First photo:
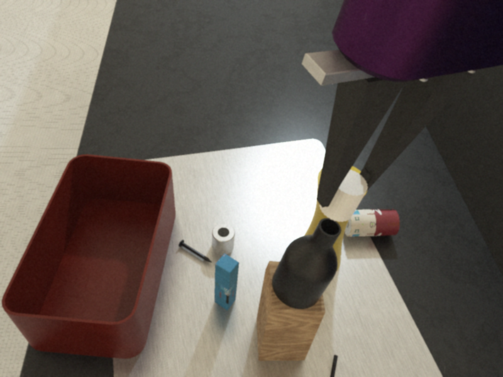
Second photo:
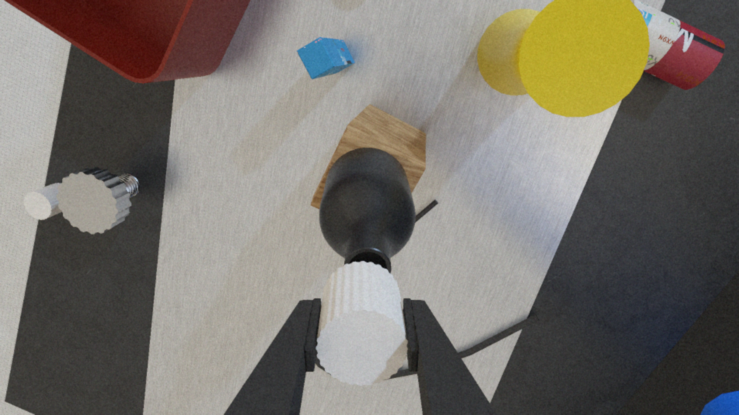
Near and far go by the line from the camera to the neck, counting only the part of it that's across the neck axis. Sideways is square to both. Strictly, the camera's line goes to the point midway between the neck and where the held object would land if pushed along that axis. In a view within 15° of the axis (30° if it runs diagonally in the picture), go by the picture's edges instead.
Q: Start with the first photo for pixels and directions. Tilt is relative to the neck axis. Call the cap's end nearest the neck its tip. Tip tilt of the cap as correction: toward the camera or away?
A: As correction, the tip should be tilted 2° away from the camera.

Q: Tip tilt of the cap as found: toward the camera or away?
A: As found, the tip is tilted 2° toward the camera.

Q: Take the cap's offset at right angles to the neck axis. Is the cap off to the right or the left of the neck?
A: It's off to the left.

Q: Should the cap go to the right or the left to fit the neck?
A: It should go to the right.
